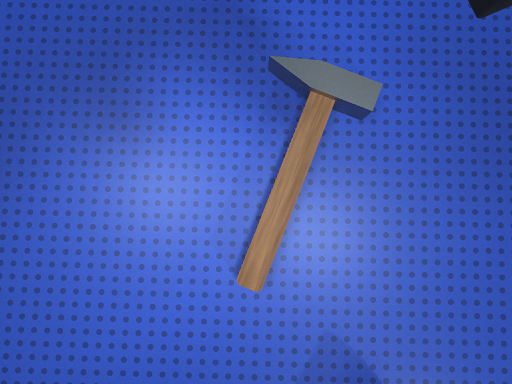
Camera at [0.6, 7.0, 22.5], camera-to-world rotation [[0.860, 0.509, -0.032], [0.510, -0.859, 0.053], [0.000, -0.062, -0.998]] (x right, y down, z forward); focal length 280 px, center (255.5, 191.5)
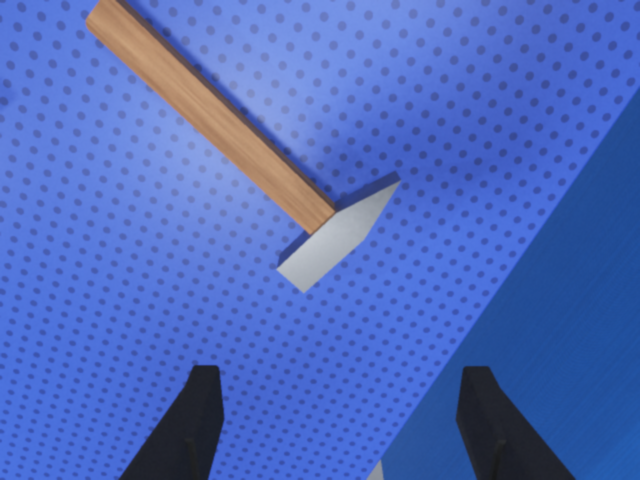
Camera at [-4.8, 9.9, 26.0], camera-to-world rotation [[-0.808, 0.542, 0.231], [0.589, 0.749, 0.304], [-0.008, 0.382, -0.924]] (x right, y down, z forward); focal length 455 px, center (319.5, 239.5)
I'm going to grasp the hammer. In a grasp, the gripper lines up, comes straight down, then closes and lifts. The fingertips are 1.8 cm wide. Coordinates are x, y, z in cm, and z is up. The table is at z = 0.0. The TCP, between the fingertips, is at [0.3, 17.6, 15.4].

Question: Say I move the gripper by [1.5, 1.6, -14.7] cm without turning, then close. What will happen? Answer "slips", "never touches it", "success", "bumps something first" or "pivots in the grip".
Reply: success

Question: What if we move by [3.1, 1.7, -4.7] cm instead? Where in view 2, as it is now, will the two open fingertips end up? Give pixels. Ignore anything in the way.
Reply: [216, 374] and [382, 375]

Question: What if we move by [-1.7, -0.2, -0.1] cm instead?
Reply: [263, 358] and [507, 359]

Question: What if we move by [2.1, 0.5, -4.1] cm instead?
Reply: [211, 351] and [388, 352]

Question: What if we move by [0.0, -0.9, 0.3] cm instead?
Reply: [198, 378] and [444, 379]

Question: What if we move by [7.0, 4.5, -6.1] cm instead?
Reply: [198, 433] and [341, 434]

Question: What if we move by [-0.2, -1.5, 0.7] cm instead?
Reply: [187, 369] and [445, 370]

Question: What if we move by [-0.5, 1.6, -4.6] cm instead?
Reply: [282, 334] and [457, 334]
